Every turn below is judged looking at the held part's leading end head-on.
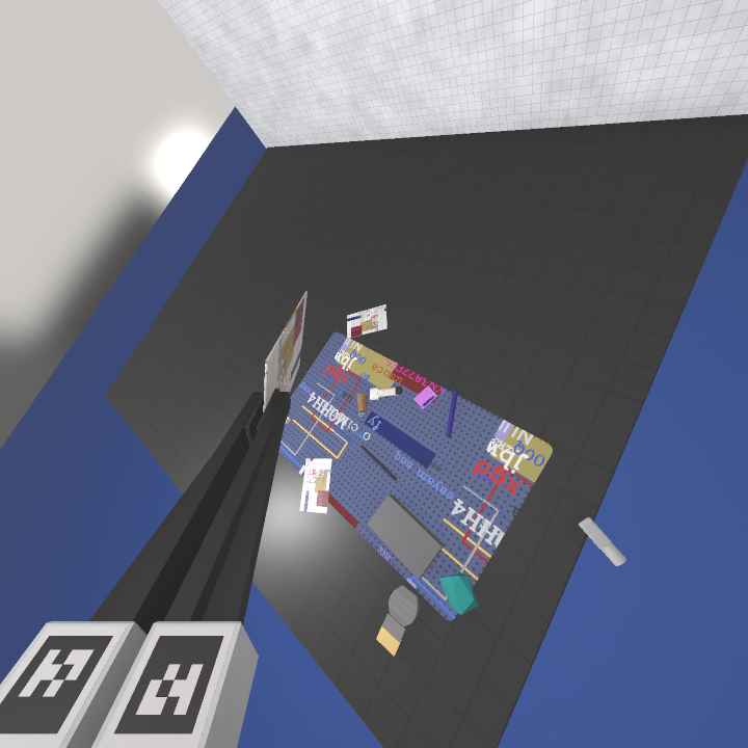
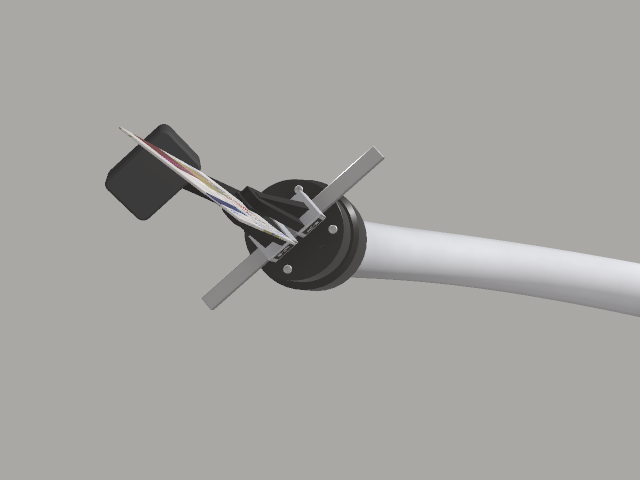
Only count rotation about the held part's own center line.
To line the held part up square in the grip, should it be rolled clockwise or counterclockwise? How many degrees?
12° clockwise
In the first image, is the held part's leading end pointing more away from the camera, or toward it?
away
